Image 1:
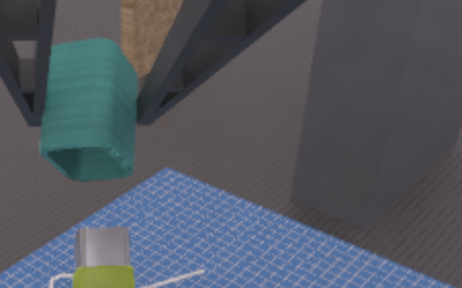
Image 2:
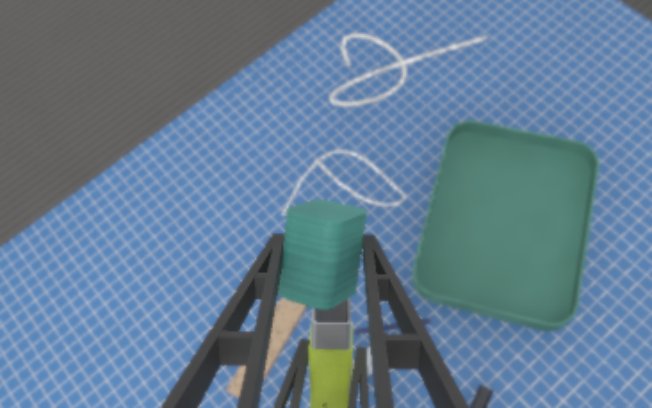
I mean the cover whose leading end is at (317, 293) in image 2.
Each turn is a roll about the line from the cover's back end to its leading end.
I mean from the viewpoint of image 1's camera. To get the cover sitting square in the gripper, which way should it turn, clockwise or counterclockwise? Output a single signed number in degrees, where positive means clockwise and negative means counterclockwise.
27
